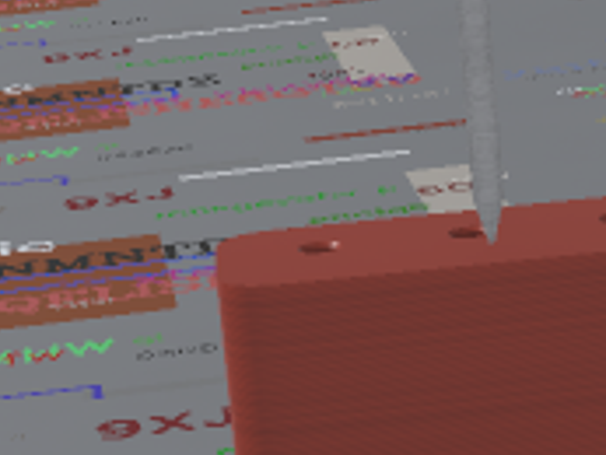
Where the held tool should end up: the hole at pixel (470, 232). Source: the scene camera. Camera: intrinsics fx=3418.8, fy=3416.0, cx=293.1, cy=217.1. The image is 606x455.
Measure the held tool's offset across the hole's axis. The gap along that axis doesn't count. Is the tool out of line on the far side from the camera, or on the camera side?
On the camera side, 10.2 mm.
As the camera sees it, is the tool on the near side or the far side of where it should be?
the near side
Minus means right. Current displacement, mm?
-2.5 mm
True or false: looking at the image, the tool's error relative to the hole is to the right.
True
